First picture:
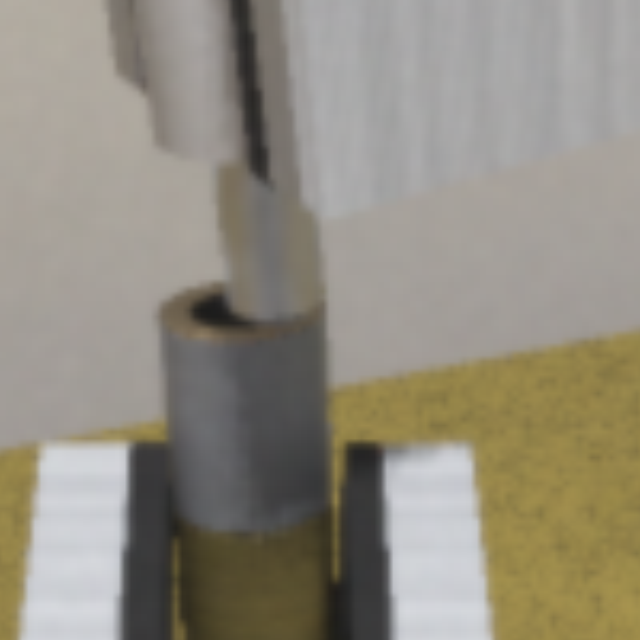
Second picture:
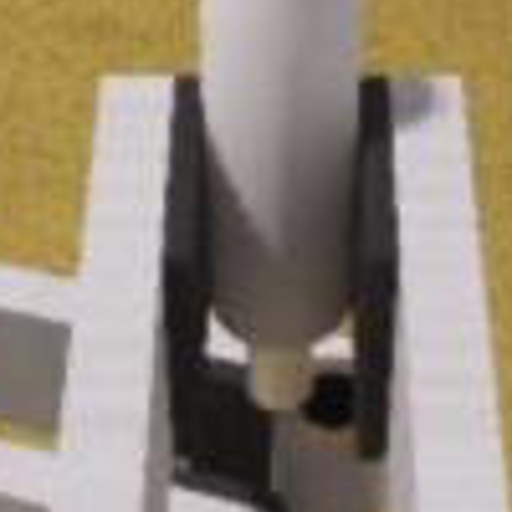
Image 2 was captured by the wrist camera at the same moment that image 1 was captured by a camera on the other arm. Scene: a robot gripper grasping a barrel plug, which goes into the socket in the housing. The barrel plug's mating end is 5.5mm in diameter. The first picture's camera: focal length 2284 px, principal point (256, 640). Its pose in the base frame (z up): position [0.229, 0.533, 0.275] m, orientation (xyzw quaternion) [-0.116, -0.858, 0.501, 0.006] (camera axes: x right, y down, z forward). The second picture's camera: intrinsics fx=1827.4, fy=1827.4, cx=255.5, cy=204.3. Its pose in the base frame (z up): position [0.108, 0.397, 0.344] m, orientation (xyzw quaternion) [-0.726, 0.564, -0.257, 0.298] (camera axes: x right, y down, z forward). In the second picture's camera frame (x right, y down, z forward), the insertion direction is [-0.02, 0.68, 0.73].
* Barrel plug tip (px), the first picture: (278, 311)
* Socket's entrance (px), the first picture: (241, 310)
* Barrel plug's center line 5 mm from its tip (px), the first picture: (269, 228)
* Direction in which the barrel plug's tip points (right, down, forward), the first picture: [0.11, 0.84, 0.54]
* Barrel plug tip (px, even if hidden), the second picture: (279, 391)
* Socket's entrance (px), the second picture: (333, 400)
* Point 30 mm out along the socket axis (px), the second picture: (354, 151)
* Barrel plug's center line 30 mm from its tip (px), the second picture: (280, 118)
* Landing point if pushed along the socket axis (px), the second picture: (279, 401)
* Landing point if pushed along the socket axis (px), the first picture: (279, 334)

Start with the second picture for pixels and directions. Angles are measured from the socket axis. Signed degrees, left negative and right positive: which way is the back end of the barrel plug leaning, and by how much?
-2°

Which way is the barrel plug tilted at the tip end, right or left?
Right

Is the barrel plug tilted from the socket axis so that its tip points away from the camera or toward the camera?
Toward

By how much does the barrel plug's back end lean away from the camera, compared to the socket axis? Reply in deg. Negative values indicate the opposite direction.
4

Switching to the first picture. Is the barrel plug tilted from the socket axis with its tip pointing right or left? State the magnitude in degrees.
Right, 3°

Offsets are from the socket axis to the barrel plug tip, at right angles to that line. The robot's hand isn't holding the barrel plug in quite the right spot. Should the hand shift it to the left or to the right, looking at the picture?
It should shift it to the left.

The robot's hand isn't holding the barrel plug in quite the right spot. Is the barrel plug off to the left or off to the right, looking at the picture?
It's off to the right.
